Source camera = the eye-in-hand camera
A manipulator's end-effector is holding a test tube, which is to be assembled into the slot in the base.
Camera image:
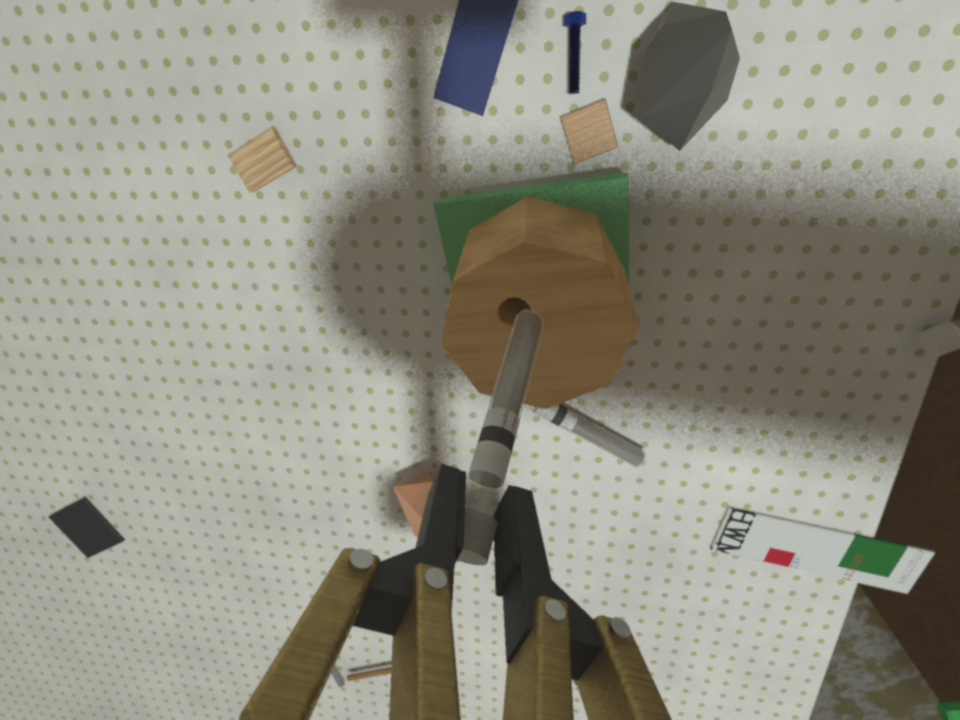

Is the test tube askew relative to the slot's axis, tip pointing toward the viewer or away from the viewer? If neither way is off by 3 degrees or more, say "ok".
Toward

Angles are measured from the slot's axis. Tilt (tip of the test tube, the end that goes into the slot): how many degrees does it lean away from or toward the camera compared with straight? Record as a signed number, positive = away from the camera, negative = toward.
-16°

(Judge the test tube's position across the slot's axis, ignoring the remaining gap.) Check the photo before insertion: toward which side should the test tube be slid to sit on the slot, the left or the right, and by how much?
The left, 6.2 mm

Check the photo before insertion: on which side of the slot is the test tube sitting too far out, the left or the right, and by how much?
The right, 6.2 mm

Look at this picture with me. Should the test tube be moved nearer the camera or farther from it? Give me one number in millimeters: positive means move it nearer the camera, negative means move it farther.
-4.8 mm

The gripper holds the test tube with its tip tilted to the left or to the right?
The tip is tilted to the right.

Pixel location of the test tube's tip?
(530, 318)

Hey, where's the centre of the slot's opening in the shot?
(514, 312)

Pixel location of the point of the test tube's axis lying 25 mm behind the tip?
(515, 373)

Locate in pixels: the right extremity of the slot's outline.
(530, 313)

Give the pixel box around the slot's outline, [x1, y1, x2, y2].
[498, 298, 530, 326]

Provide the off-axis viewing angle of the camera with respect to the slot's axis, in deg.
31 degrees

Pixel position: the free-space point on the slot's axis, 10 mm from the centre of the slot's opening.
(513, 326)

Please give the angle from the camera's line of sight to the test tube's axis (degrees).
48 degrees

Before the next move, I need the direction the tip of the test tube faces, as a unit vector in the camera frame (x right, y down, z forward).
[0.26, -0.77, 0.58]

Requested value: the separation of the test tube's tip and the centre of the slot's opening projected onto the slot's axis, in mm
11.6 mm

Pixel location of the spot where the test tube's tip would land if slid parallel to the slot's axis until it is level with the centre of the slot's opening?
(531, 302)

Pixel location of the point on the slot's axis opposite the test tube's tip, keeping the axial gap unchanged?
(512, 328)
